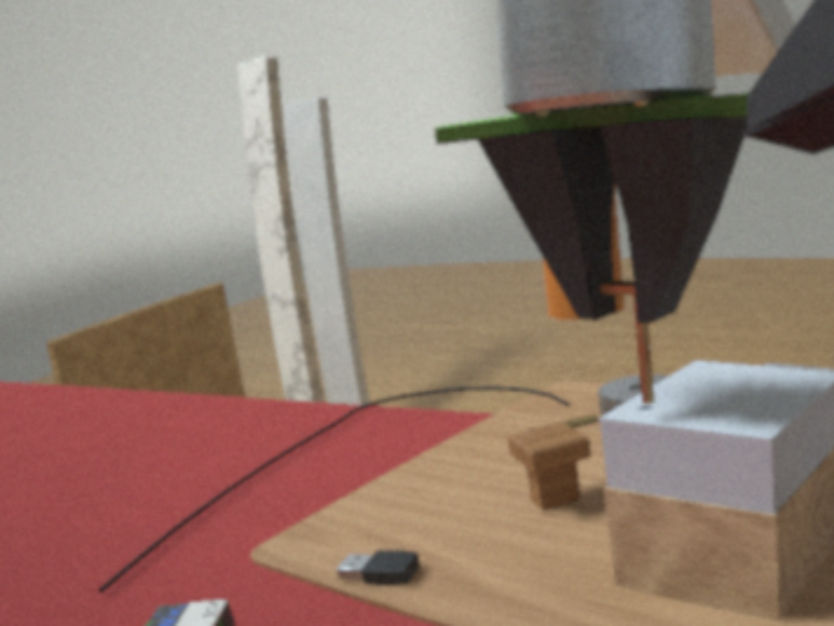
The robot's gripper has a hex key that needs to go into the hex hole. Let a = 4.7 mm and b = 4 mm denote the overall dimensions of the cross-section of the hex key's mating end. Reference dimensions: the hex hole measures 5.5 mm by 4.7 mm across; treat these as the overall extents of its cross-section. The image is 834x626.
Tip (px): (648, 402)
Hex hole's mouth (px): (645, 407)
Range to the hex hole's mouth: 27.8 cm
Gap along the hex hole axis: 5.5 mm
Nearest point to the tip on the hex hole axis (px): (644, 391)
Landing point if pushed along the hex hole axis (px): (650, 419)
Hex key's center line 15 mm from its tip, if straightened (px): (644, 356)

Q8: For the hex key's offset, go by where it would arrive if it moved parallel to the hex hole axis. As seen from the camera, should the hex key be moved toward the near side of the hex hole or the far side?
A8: far

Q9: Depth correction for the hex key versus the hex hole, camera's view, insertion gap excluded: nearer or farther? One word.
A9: farther

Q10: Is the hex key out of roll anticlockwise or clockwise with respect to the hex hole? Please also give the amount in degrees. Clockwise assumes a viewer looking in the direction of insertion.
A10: Can't tell exactly from this view: somewhere between 9 degrees clockwise and 63 degrees anticlockwise. A closer look or another angle would help.
